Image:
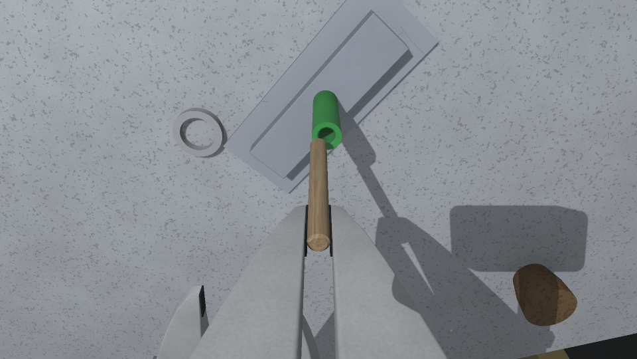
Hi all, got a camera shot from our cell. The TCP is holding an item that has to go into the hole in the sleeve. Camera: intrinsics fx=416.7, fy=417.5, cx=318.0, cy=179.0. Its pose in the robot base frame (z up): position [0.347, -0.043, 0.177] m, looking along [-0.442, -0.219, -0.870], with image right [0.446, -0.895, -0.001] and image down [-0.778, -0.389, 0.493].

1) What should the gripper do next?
Swing the item's tail end 3° toward the viewer, pivoting on its leading end. Shift the item 3.5 mm to the right and 0.5 mm toward the viewer. Then slide it straight in.
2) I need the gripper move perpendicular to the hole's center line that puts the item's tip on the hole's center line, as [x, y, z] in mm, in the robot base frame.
[2.1, -2.9, 0.0]
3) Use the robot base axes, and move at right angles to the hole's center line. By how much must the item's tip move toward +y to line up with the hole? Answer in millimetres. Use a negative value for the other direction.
-2.9
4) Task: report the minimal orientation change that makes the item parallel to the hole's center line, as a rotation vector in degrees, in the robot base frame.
[-1, 3, 0]
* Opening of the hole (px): (326, 136)
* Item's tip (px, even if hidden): (318, 144)
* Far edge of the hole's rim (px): (326, 144)
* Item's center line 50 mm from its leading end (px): (318, 220)
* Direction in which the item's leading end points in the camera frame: [0.00, -0.54, 0.84]
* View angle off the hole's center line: 24°
